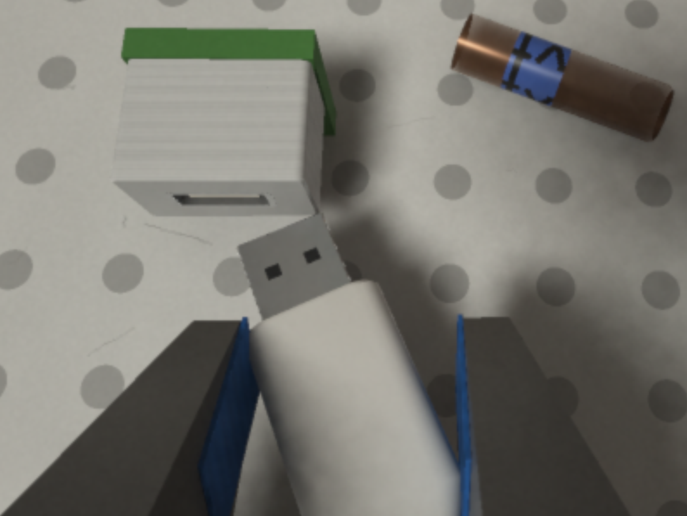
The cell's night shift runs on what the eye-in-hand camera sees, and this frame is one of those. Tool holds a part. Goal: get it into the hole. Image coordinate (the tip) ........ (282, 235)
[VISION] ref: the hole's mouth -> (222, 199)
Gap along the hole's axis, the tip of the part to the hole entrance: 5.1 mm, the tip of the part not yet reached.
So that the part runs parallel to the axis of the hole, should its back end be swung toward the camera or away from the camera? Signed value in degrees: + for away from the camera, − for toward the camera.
17

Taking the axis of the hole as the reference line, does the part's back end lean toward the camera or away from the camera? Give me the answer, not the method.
Toward

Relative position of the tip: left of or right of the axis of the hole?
Right

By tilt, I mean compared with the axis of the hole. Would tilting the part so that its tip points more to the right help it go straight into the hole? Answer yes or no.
yes

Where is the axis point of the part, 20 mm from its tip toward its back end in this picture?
(333, 367)

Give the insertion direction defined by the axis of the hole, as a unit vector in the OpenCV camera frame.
[-0.02, -0.94, 0.35]

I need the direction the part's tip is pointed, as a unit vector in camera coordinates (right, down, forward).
[-0.43, -0.77, 0.47]

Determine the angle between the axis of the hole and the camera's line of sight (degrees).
73°

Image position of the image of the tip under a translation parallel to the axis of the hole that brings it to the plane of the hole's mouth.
(284, 199)

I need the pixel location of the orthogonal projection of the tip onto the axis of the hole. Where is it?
(218, 235)
